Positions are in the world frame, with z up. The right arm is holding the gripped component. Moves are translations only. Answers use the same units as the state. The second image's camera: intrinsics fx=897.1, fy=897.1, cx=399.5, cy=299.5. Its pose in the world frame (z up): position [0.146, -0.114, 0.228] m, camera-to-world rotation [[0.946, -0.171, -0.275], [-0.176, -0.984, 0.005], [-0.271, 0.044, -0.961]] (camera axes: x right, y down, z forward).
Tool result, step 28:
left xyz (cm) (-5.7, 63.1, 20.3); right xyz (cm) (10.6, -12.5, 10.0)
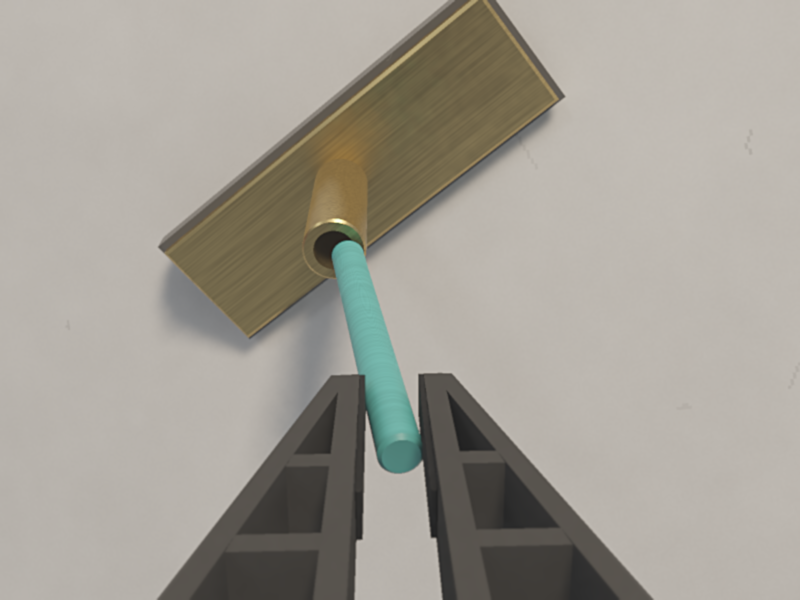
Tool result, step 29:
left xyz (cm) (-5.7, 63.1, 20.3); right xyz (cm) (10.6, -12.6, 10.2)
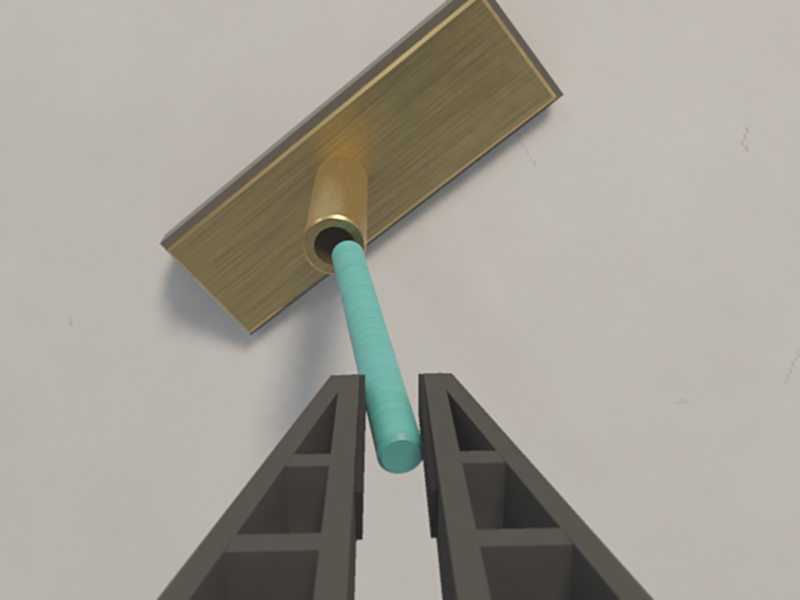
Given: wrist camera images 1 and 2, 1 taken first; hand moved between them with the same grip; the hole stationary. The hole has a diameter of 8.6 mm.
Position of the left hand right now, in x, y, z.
(-5.7, 63.1, 20.3)
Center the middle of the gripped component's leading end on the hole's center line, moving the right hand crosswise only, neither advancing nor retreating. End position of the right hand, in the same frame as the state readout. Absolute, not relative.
(10.3, -12.5, 10.3)
